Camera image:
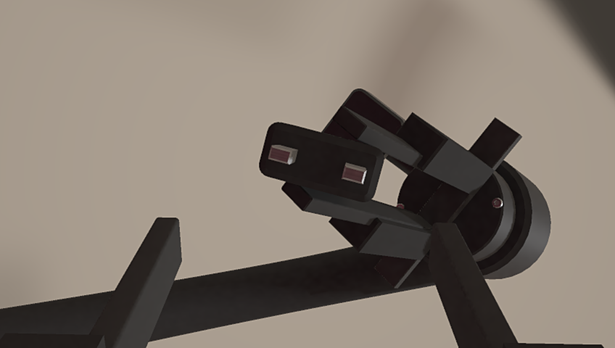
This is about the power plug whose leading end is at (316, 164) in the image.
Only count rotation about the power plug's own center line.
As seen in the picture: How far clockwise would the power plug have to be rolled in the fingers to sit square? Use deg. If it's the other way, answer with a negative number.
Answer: 21.8
